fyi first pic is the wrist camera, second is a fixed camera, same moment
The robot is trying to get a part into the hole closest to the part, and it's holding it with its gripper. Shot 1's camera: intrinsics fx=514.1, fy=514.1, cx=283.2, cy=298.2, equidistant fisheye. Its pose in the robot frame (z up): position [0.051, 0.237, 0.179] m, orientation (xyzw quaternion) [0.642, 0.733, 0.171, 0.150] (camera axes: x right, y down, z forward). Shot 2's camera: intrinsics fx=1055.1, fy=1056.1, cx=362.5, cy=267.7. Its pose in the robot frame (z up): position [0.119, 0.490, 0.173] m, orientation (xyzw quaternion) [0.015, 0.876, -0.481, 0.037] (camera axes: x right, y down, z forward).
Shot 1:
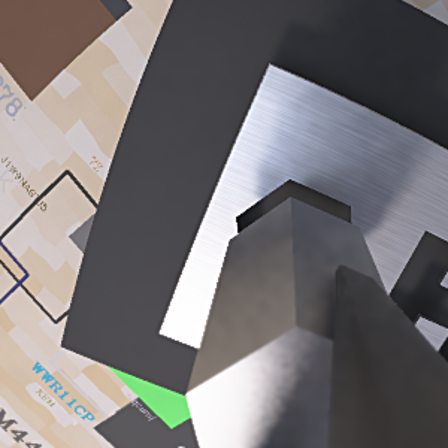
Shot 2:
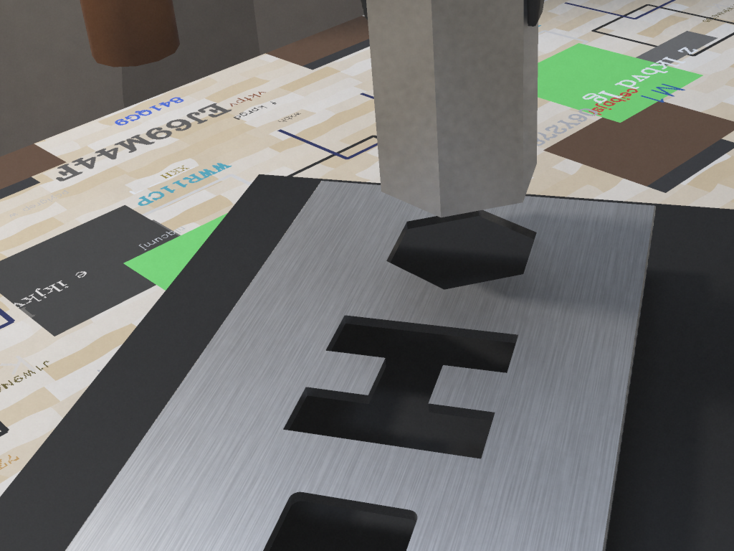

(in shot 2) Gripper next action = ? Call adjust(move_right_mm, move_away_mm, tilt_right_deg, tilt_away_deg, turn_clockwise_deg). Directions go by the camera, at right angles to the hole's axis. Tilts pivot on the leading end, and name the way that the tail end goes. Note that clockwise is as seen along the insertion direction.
adjust(0.0, -0.1, 0, 0, 0)
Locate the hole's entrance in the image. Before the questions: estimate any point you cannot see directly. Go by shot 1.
x=296, y=242
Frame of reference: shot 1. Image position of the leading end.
x=297, y=268
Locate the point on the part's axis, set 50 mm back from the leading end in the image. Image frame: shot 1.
x=303, y=367
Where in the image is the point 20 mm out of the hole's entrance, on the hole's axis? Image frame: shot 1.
x=297, y=266
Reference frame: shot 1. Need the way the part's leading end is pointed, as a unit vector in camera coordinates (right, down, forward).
[0.00, -0.44, 0.90]
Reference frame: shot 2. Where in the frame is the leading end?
x=459, y=177
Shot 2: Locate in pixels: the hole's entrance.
x=462, y=246
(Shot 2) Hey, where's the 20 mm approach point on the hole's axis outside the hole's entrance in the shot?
x=460, y=180
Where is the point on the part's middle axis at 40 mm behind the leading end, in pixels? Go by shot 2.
x=454, y=27
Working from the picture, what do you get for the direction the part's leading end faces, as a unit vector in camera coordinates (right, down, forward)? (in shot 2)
[0.08, 0.84, 0.53]
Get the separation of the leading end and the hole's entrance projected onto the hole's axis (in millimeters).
20.8 mm
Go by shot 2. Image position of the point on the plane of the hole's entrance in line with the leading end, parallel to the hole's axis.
x=462, y=246
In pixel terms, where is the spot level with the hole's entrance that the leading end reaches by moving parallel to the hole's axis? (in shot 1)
x=296, y=242
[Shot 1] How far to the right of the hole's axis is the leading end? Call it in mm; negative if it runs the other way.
-0.1
